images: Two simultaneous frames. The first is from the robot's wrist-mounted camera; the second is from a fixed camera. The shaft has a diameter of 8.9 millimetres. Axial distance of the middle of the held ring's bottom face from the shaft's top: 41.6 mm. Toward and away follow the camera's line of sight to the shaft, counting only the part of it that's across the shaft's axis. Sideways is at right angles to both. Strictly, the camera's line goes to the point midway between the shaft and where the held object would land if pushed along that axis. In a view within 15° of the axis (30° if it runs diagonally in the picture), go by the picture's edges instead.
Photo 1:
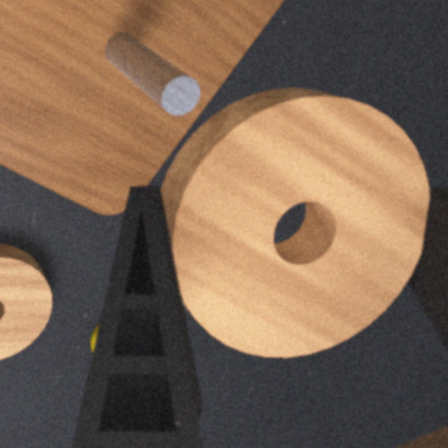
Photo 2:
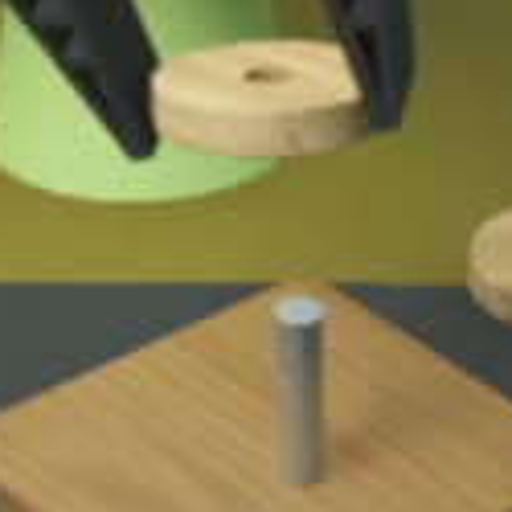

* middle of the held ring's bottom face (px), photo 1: [276, 214]
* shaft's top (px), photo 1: [181, 96]
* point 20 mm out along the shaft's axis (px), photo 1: [227, 132]
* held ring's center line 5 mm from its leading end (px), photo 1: [294, 226]
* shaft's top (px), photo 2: [298, 310]
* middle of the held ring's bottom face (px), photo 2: [273, 119]
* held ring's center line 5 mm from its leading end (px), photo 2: [271, 91]
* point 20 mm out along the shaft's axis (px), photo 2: [297, 216]
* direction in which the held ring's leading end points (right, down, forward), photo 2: [0.02, 0.93, 0.37]
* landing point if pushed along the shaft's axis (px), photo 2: [277, 322]
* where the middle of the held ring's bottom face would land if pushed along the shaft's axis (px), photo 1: [167, 117]
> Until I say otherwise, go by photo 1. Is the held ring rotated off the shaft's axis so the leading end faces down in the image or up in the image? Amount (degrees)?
5° down
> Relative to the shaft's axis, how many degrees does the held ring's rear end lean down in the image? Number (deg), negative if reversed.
-5
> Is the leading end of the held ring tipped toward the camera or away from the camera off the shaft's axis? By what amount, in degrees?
10° away
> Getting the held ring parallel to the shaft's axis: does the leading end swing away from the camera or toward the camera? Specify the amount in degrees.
10° toward
